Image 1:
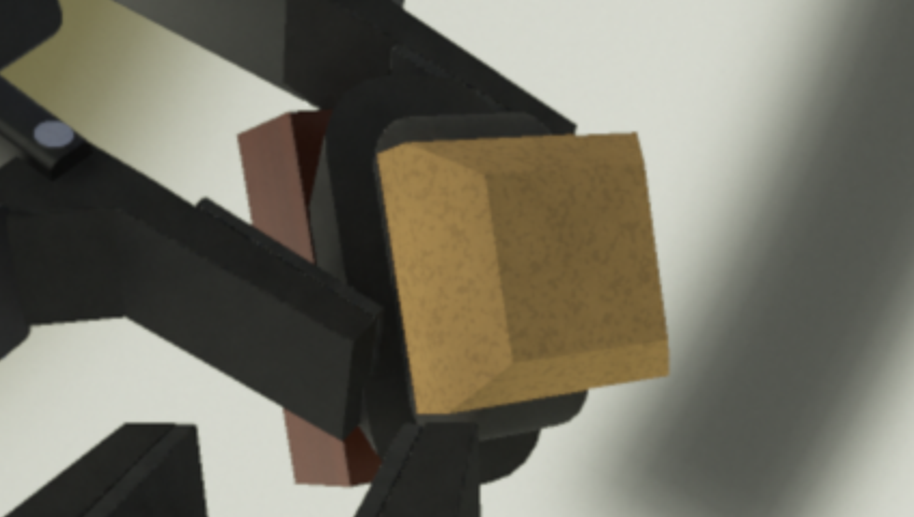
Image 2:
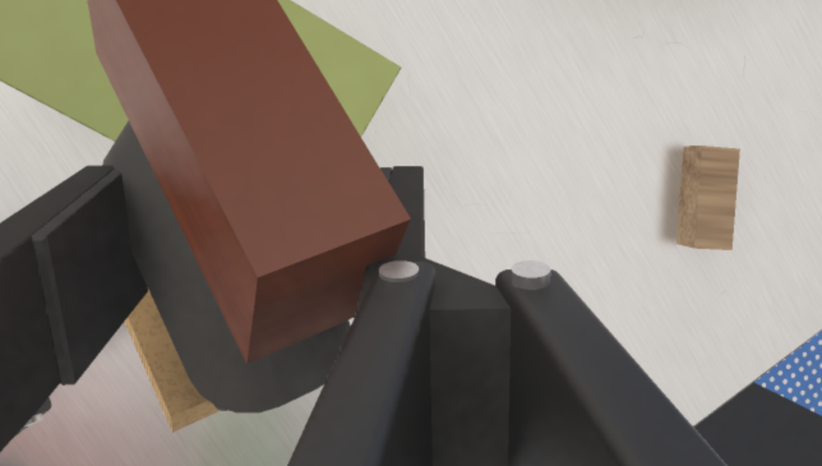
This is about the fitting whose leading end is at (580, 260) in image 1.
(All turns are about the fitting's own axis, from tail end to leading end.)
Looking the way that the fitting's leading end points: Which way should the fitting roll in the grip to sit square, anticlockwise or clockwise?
clockwise
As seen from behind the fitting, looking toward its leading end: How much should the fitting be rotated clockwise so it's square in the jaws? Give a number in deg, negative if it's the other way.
32
